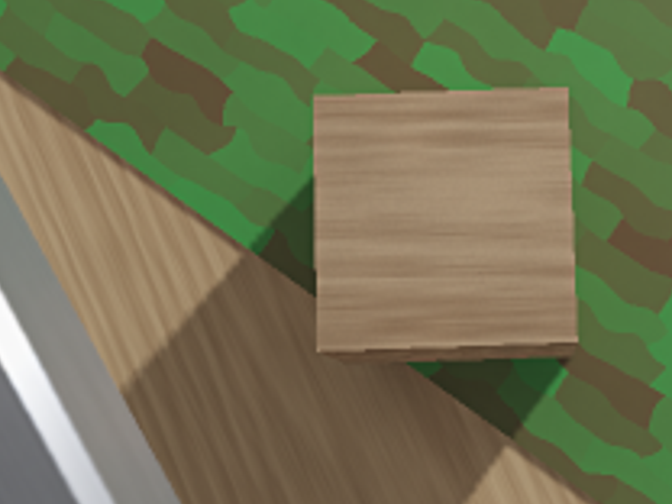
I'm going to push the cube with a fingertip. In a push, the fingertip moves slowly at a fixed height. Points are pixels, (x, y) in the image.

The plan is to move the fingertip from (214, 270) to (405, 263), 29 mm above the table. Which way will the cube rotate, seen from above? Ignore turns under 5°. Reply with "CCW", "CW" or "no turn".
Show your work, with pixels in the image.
In the image, it goes mostly right.
The center of mass is at (450, 234).
The push's line passes below the center of mass.
Pushing right, below the center of mass, turns it counterclockwise.
Answer: CCW
